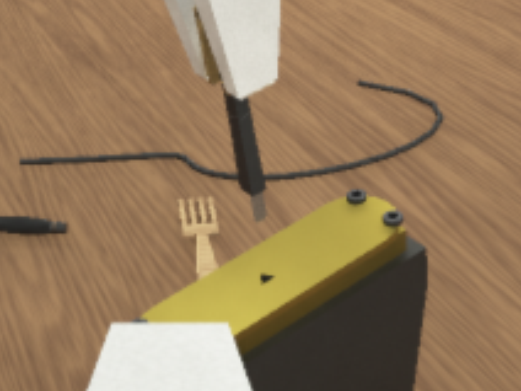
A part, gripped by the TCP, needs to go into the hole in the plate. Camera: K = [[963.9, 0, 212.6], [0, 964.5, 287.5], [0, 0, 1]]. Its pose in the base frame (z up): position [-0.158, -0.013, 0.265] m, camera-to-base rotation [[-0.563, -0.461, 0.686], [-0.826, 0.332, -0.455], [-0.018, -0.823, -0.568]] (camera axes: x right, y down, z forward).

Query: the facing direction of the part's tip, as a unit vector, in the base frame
[0.00, -0.19, -0.98]
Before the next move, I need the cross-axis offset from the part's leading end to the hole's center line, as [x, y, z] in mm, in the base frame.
[0.0, 1.4, -0.3]
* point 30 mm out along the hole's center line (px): [250, 200]
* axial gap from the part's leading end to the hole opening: 0.022 m
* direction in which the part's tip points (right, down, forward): [0.18, 0.74, 0.64]
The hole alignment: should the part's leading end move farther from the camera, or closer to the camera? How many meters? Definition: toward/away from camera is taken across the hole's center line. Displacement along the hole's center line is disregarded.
closer, 0.001 m
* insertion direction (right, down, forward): [0.18, 0.74, 0.65]
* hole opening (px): [265, 278]
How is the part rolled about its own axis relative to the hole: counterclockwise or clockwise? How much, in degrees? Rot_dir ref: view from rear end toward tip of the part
Can't tell exactly from this view: somewhere between 18° clockwise and 43° counterclockwise. I'd look again from closer, or from another side.
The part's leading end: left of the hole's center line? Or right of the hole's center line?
right
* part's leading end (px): [259, 220]
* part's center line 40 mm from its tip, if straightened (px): [236, 101]
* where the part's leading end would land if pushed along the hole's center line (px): [269, 276]
